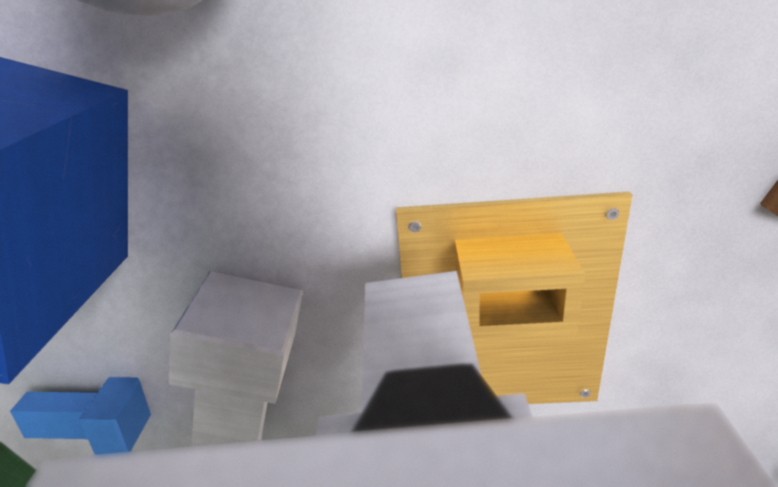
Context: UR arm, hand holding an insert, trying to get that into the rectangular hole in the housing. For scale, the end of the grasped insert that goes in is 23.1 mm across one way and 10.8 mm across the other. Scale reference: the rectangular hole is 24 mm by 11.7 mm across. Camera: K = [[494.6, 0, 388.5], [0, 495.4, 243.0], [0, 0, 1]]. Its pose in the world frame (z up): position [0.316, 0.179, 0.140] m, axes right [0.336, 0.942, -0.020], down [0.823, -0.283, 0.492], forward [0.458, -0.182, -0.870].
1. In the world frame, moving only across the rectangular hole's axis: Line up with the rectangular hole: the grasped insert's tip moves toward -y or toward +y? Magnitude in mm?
+y, 25.8 mm
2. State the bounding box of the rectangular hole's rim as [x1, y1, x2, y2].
[479, 288, 566, 326]
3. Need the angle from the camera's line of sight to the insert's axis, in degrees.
37 degrees
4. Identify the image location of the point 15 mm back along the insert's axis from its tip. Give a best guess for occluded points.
(416, 330)
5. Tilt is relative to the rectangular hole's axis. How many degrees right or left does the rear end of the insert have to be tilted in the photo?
2° left.
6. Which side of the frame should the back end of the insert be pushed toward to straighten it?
Left
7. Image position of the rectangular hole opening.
(521, 307)
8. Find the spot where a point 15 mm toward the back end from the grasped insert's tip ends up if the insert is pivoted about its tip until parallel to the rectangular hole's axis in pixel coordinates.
(414, 328)
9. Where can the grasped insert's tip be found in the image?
(412, 291)
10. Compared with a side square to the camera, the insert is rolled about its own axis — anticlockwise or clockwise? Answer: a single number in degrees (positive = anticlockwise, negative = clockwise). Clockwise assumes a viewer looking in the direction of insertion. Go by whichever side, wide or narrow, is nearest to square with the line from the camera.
2
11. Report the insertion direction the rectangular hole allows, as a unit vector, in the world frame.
[0.00, 0.00, -1.00]
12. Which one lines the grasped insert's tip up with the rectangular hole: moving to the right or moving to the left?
Right
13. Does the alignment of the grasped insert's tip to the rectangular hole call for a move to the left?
No
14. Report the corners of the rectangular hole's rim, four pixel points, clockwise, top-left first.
(479, 293), (566, 288), (563, 321), (479, 326)
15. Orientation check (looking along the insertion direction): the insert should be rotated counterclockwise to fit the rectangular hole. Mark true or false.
False
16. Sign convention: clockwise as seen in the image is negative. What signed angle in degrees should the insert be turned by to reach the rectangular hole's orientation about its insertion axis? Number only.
-4
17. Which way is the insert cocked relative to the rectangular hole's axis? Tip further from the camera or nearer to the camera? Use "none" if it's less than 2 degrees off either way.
Nearer
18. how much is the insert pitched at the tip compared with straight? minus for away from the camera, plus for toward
+3°
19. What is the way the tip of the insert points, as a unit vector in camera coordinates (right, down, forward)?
[-0.02, -0.52, 0.85]
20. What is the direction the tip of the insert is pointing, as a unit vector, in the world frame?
[-0.05, -0.03, -1.00]
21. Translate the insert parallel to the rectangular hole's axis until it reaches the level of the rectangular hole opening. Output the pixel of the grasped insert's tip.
(412, 273)
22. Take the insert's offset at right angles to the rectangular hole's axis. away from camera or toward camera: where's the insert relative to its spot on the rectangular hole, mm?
toward camera, 18.5 mm
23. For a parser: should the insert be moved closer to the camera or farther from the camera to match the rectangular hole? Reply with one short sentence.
It should be moved farther from the camera.
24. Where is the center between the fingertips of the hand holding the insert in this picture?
(440, 445)
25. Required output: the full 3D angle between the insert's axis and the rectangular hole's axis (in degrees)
3 degrees
